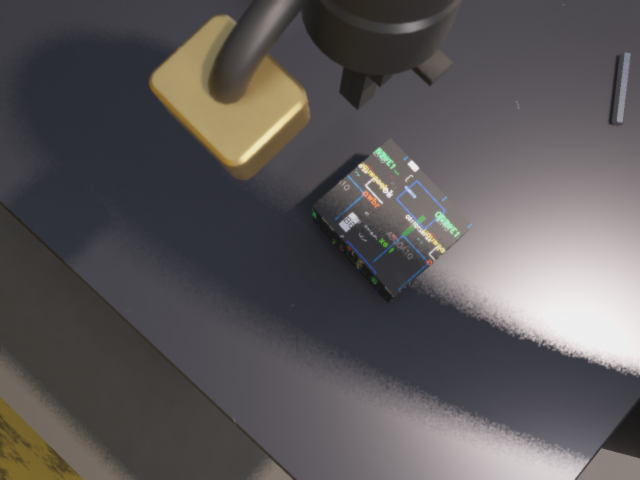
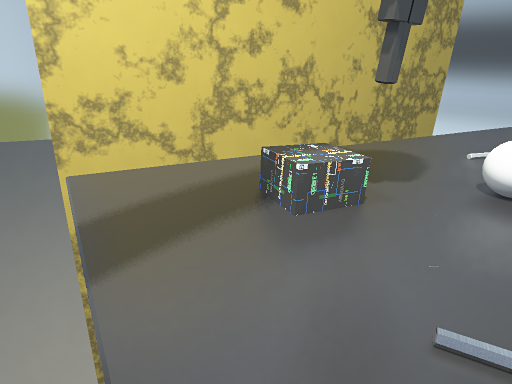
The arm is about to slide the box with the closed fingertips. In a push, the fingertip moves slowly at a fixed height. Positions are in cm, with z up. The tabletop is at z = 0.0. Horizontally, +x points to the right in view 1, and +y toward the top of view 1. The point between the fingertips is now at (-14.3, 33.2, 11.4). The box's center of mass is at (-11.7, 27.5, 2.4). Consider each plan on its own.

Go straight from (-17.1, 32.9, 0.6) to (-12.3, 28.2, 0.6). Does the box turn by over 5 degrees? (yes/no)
no

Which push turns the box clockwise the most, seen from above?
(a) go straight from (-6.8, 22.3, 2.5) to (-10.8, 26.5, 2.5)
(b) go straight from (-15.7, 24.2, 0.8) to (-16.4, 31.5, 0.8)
(b)

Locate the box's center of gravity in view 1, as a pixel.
(389, 223)

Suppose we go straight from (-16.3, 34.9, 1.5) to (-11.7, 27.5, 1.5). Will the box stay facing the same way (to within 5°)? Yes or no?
Yes

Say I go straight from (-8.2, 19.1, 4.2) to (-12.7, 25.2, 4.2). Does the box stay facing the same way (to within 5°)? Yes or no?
No

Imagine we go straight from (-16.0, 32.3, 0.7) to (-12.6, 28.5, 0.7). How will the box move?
It slides along with almost no turn.
